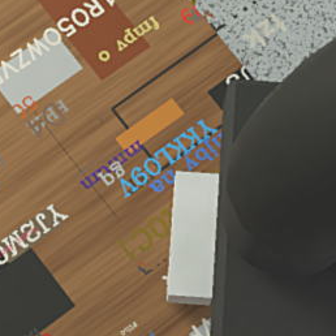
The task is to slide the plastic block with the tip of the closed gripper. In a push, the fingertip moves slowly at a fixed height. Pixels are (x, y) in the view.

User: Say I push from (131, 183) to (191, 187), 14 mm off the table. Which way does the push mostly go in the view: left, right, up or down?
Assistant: right

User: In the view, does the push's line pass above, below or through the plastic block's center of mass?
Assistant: Above it

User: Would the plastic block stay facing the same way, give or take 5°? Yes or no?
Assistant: No
